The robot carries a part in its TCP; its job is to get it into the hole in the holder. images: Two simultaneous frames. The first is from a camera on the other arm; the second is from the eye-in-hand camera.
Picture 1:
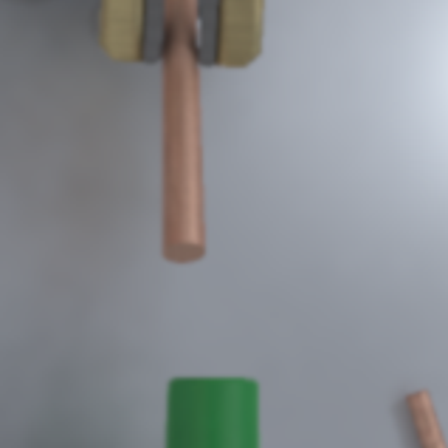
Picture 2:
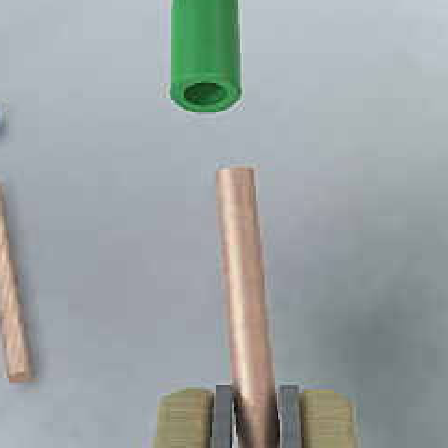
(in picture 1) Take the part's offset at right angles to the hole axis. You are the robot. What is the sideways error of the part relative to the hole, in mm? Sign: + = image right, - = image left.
-3.7 mm
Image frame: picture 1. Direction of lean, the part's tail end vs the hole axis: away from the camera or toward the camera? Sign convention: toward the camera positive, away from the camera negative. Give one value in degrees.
-16
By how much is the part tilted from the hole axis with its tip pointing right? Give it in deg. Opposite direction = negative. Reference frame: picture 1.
+3
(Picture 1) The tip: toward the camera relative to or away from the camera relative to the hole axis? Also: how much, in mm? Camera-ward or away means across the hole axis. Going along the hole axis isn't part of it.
toward, 0.3 mm
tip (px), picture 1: (183, 252)
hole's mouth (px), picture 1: (213, 379)
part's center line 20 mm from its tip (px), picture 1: (181, 105)
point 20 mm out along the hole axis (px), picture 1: (217, 186)
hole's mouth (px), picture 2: (205, 95)
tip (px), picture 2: (234, 172)
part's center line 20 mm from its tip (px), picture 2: (249, 333)
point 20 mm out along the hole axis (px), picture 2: (206, 228)
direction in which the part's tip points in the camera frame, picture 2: [-0.09, -0.92, 0.38]
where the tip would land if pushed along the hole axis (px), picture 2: (232, 93)
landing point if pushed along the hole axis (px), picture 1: (178, 378)
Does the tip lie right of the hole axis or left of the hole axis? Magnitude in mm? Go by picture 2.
right, 3.7 mm
